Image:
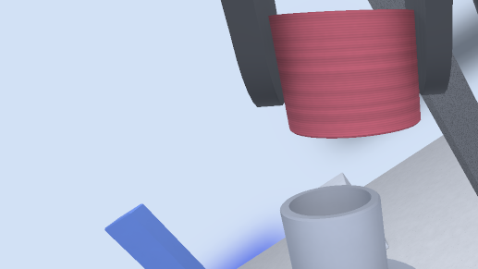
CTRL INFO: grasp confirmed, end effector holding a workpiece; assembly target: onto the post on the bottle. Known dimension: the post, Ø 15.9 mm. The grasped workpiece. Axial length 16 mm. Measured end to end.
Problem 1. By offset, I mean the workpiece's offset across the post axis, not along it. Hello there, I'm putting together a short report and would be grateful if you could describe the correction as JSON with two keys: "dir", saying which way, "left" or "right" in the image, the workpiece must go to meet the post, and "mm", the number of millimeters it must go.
{"dir": "left", "mm": 5.7}
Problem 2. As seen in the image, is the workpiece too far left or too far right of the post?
Too far right
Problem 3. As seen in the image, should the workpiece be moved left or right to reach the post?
Left
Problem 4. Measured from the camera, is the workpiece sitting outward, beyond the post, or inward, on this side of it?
Outward
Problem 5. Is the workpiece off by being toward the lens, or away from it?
Away from the lens, 2.4 mm.
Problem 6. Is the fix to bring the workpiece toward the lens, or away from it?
Toward the lens, 2.4 mm.
